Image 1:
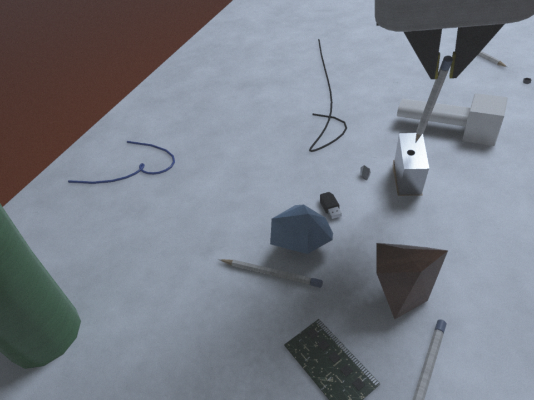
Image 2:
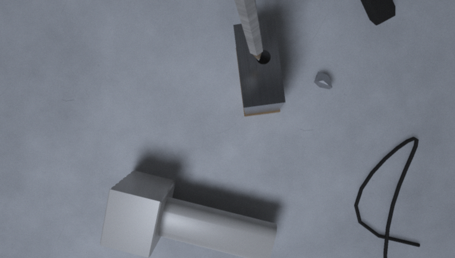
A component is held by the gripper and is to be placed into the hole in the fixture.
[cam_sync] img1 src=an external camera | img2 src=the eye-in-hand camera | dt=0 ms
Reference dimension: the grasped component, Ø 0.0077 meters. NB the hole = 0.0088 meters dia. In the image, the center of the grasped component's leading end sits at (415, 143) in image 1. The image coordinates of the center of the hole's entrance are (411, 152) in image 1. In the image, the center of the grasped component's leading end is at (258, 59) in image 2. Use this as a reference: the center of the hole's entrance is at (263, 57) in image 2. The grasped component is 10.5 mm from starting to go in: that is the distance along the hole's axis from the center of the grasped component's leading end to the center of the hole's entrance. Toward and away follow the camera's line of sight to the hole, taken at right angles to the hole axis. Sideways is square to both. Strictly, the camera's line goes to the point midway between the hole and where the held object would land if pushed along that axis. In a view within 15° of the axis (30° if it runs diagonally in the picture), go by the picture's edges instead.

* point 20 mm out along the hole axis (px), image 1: (413, 140)
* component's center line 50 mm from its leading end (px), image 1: (428, 110)
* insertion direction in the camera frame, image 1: [0.14, 0.57, 0.81]
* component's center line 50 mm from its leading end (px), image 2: (249, 20)
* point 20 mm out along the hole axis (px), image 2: (264, 46)
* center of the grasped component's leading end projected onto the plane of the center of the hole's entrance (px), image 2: (258, 64)
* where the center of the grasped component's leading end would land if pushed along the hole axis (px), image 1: (414, 149)
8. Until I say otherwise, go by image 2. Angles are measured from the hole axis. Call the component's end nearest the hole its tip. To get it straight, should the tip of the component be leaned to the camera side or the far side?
Lean it 2° to the far side.
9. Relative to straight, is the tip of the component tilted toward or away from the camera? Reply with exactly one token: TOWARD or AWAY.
TOWARD
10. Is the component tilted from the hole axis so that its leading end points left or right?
right
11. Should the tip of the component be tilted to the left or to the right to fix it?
The tip should be tilted to the left.
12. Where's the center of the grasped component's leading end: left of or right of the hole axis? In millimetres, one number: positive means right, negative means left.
-2.6
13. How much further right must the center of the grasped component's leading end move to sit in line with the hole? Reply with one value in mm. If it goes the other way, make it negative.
2.6
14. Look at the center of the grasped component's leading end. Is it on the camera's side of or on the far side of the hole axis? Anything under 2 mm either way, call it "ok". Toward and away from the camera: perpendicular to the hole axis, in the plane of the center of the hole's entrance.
camera's side
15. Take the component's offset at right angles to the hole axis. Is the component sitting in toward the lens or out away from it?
in
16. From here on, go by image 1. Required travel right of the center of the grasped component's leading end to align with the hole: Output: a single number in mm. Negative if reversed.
-2.4
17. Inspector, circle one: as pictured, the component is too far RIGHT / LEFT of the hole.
Right
